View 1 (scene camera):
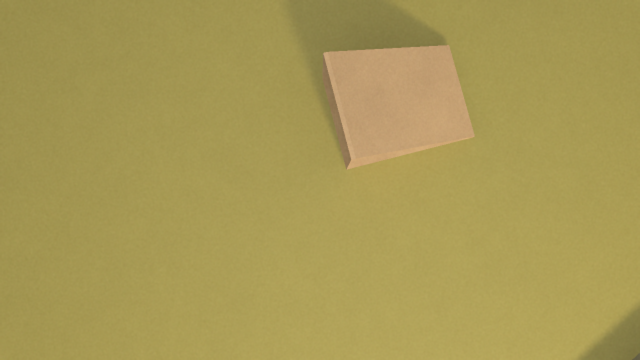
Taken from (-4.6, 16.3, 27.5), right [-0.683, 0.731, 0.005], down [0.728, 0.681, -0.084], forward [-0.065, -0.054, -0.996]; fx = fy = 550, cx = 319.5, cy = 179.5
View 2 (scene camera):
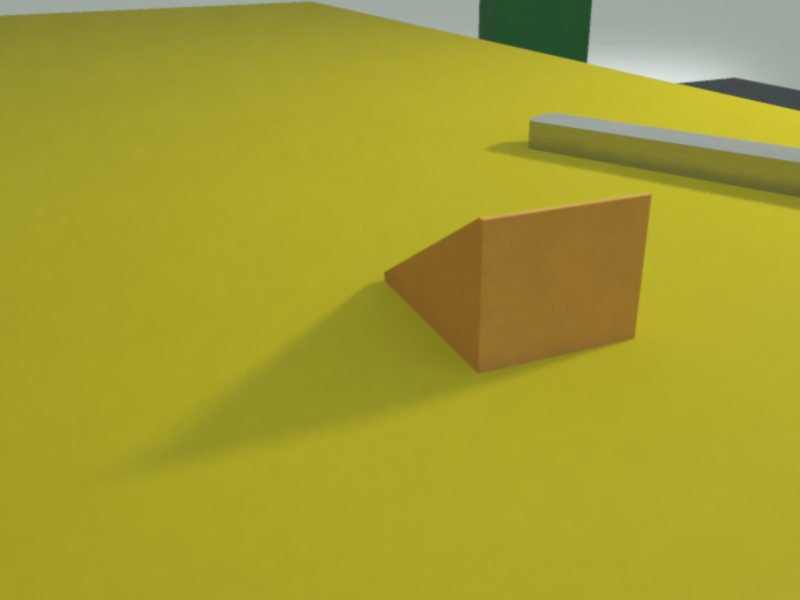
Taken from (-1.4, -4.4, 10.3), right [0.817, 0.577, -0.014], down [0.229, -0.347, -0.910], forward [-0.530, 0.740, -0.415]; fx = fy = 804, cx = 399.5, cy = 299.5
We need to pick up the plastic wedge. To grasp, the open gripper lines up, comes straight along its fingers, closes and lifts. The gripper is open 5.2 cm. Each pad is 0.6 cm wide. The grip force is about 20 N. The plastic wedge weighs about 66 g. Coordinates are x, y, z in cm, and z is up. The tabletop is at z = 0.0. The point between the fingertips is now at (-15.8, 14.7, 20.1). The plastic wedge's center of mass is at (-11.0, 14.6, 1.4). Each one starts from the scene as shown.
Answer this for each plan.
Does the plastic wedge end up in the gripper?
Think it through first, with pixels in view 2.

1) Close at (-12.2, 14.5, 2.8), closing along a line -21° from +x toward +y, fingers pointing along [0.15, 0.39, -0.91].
Open fingertips: (423, 199) and (540, 248)
Their height above the table: 2.8 cm
Way in: a finger hits the plastic wedge at (531, 211).
Answer: No

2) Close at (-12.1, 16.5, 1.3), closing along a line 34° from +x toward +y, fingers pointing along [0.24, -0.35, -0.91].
Open fingertips: (427, 251) and (597, 250)
Their height above the table: 1.3 cm
Way in: clear.
The fingers overlap it by 0.7 cm from their tips.
They meet a corner or a slope.
That's too steep for friction to hold.
Answer: No
